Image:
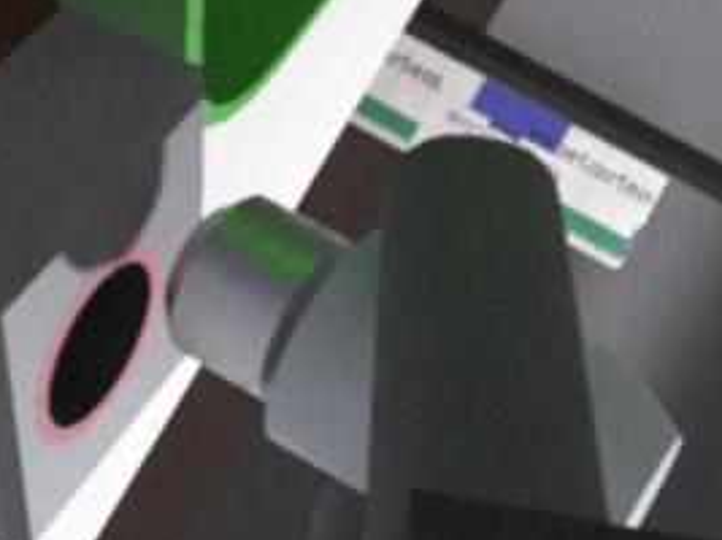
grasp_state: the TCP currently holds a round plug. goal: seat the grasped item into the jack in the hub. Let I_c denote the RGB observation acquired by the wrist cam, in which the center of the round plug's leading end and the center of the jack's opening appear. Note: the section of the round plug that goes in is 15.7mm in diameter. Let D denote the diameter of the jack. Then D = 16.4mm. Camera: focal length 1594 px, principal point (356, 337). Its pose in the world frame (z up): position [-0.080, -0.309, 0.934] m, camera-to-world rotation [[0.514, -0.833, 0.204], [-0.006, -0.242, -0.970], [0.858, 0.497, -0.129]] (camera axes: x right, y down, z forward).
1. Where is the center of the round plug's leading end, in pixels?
(200, 261)
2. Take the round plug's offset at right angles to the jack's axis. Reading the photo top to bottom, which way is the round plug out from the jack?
Toward the top
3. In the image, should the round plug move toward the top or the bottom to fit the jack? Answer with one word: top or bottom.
bottom
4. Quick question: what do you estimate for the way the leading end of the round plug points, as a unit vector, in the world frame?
[0.01, -0.14, -0.99]
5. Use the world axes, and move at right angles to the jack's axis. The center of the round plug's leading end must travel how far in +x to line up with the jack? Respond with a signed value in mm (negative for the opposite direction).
-10.6
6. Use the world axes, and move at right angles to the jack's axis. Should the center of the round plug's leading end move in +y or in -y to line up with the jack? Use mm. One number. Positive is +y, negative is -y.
-0.7
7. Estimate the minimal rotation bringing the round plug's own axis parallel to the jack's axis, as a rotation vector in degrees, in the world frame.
[0, 4, -1]
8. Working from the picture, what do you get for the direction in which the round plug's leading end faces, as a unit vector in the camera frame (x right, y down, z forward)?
[-0.84, -0.47, 0.26]
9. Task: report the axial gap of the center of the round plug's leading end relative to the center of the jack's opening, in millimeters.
4.5
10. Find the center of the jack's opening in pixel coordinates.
(100, 345)
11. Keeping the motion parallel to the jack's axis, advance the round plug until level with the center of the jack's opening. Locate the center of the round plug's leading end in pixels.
(157, 240)
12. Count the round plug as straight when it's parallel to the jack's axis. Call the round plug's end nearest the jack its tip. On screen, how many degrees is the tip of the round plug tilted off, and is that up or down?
4°, up
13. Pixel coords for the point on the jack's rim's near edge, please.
(65, 332)
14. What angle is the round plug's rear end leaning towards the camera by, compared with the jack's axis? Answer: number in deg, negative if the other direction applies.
+1
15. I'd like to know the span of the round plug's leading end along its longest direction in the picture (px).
123
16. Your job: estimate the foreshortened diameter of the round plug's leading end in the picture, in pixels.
45
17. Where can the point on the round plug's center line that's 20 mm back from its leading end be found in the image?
(391, 368)
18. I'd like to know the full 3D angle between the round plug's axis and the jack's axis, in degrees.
4
